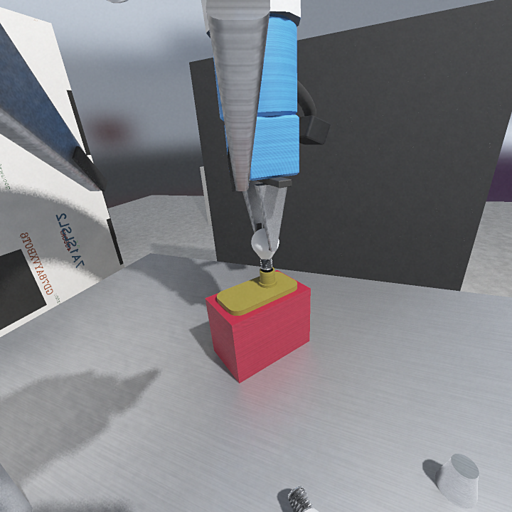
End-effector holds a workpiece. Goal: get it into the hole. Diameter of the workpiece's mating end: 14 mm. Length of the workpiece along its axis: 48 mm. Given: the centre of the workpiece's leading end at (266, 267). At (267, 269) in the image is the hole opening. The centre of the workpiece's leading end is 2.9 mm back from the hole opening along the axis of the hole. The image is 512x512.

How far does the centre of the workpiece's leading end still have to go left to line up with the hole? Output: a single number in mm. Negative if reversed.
-0.3

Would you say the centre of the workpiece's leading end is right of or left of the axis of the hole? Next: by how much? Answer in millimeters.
0.3 mm left

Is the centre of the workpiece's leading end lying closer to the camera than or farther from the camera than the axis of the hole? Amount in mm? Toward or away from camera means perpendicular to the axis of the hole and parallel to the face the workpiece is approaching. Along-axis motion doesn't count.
Can't tell exactly from this view: probably between 7.0 mm closer and 4.0 mm farther. A closer look or another angle would help.

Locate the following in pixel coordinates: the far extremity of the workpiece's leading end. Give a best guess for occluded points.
(266, 265)

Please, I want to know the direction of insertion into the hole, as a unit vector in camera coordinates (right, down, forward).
[0.07, 0.91, 0.41]

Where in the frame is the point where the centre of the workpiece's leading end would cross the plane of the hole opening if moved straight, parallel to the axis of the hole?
(266, 269)
